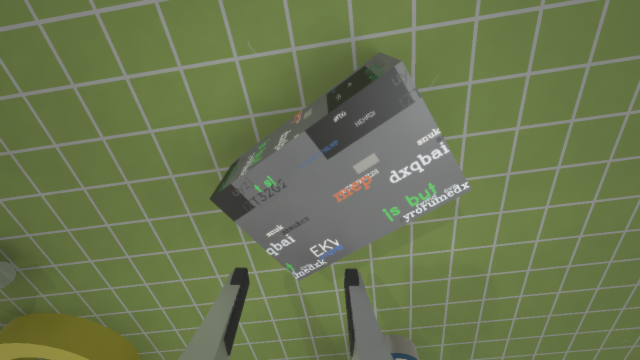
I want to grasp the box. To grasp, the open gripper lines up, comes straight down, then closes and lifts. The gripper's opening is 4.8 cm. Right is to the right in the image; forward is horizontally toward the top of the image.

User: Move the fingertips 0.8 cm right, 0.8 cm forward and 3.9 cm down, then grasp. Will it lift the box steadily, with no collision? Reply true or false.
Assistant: false

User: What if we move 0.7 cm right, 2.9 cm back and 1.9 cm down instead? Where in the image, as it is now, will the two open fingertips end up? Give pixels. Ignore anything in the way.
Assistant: [273, 283] and [351, 284]

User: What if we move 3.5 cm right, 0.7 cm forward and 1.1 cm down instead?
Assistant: [318, 249] and [410, 250]

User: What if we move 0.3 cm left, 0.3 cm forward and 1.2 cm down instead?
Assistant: [246, 253] and [336, 254]

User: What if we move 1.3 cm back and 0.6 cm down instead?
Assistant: [254, 284] and [342, 285]

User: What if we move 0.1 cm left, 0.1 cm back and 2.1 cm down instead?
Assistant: [255, 247] and [339, 248]
